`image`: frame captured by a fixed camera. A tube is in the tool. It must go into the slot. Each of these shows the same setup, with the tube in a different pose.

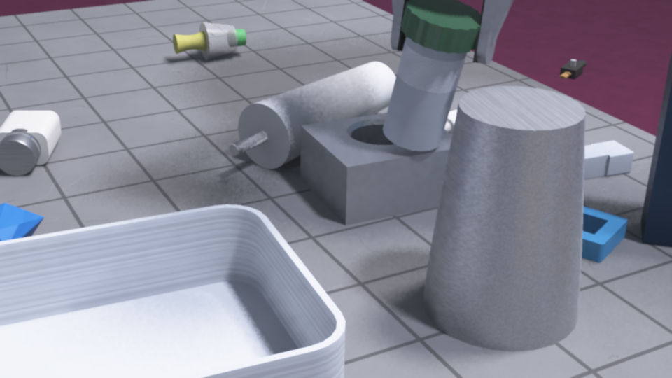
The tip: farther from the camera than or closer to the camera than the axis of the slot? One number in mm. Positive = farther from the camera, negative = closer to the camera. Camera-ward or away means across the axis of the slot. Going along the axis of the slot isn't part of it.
-15.2
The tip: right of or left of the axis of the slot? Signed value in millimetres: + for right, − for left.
14.0
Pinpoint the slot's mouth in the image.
(381, 131)
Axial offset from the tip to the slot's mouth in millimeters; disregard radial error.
4.4 mm

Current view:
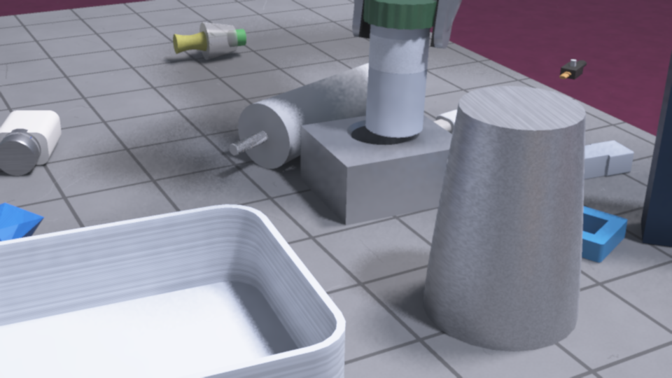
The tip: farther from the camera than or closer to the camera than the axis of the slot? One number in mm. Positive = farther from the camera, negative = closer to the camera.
-1.8
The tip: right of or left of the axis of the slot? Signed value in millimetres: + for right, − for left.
6.0
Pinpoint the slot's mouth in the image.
(381, 131)
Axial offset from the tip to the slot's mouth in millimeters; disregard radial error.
2.5 mm

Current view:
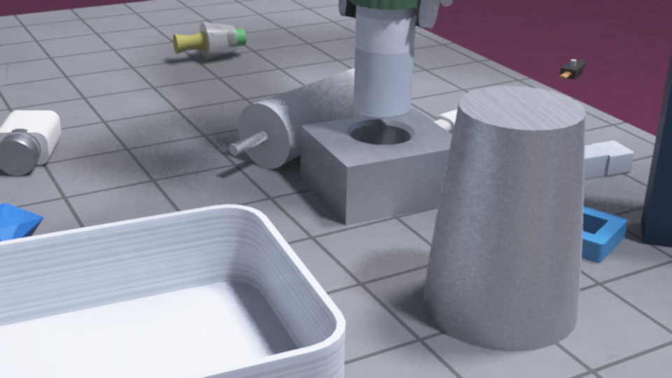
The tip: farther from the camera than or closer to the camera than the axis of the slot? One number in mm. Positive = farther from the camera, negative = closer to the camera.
0.0
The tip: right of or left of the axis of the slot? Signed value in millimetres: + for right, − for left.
0.0
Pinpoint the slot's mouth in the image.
(381, 131)
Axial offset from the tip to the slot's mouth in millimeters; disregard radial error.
11.7 mm

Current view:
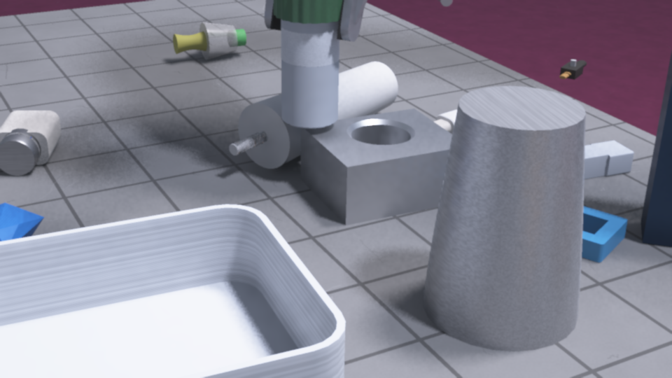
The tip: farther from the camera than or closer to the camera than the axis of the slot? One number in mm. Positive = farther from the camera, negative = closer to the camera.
5.3
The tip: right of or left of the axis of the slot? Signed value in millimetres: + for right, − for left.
-33.7
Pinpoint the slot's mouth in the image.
(381, 131)
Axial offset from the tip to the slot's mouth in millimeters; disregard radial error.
3.4 mm

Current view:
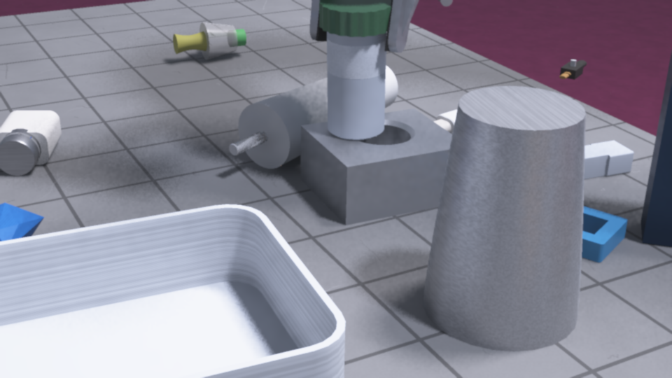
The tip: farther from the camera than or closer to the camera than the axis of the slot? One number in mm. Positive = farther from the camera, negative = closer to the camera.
0.3
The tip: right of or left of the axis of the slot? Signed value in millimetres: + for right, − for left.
-11.8
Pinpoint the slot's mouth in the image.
(381, 131)
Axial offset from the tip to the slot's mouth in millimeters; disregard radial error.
0.7 mm
